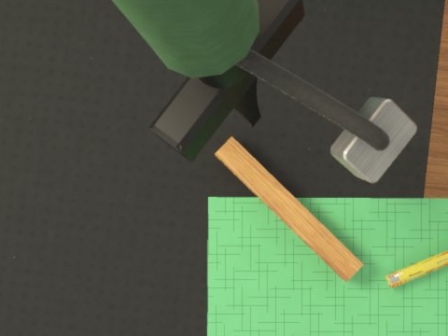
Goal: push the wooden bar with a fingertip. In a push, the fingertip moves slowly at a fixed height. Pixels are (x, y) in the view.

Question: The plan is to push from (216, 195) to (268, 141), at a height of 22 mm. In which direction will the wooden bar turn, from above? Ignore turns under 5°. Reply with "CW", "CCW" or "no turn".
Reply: CW
